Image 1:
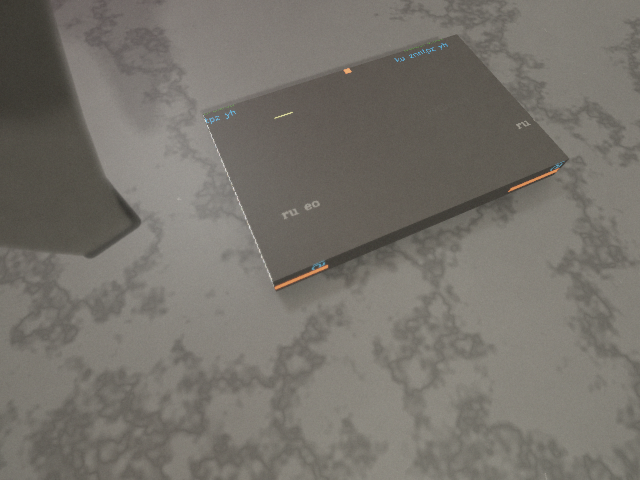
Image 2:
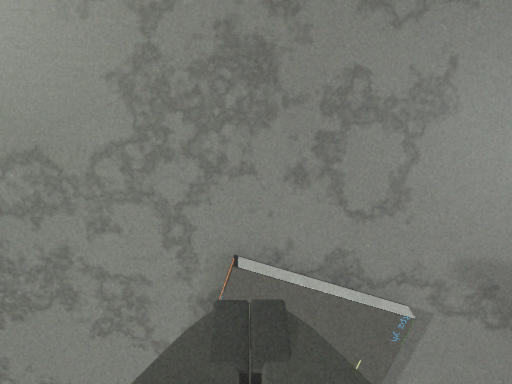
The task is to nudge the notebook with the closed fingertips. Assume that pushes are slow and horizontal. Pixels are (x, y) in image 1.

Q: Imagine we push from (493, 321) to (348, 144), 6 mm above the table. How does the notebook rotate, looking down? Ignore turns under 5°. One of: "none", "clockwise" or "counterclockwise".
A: clockwise
